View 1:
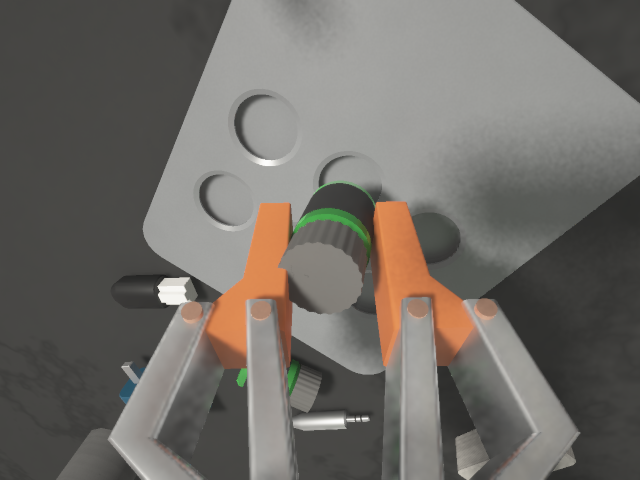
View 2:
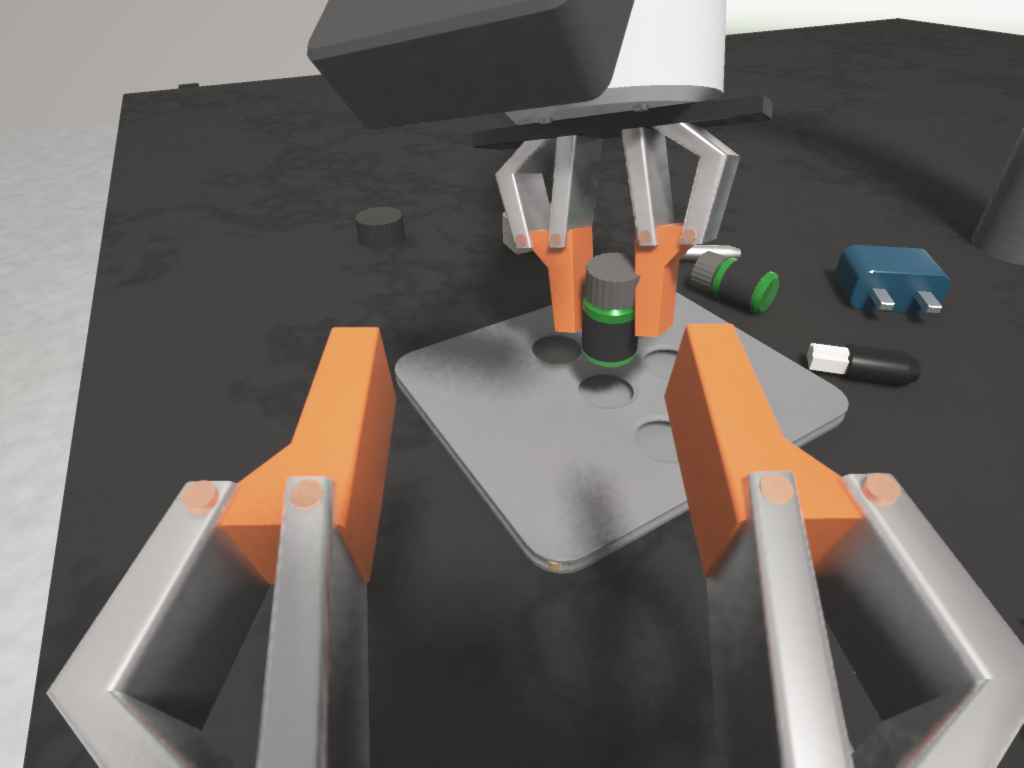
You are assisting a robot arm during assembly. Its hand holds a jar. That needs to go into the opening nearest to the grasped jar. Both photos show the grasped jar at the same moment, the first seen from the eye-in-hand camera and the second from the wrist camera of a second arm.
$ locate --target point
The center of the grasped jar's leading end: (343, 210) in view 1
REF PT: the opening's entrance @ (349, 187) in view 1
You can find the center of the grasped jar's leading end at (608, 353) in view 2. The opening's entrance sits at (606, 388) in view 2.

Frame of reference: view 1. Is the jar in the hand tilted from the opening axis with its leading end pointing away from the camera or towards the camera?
away
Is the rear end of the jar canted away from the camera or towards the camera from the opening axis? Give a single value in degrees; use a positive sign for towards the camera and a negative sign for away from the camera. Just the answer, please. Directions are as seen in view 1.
4
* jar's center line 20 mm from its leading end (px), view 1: (333, 239)
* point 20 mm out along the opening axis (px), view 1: (340, 212)
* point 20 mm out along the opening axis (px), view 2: (610, 350)
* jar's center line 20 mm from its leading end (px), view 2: (611, 313)
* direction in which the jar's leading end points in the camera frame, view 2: [0.05, 0.76, 0.65]
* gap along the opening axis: 18.2 mm
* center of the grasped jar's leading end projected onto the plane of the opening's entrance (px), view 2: (604, 388)
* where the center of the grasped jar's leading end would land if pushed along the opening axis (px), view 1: (350, 187)
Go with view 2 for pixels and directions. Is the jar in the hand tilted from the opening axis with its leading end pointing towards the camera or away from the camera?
away
